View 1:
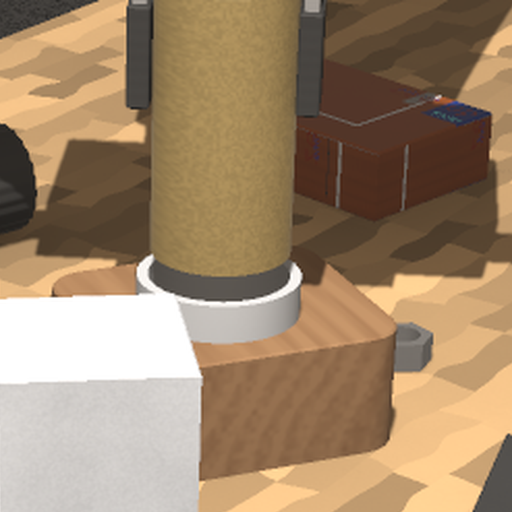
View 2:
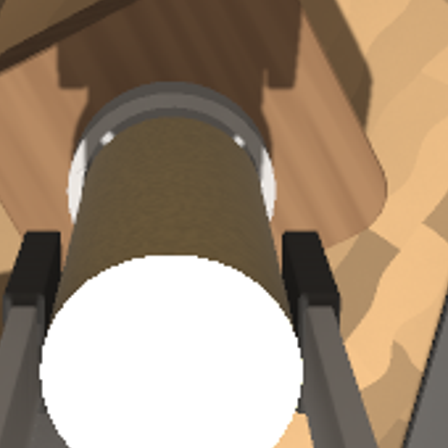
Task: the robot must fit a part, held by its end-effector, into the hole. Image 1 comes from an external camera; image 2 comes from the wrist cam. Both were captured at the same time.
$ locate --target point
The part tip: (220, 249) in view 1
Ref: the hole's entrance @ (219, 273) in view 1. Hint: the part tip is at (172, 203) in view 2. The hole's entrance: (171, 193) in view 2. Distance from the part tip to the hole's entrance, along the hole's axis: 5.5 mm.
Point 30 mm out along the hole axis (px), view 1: (223, 138)
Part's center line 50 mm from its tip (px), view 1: (226, 16)
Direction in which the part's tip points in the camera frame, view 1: [-0.02, 0.84, 0.55]
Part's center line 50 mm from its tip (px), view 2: (171, 344)
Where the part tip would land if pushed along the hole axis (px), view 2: (172, 192)
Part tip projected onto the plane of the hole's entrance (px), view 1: (219, 273)
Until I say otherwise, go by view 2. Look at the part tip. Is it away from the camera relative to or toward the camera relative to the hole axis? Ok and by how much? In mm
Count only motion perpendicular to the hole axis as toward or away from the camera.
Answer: Toward, 0.2 mm
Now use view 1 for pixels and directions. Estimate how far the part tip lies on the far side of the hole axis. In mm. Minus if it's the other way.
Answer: 0.2
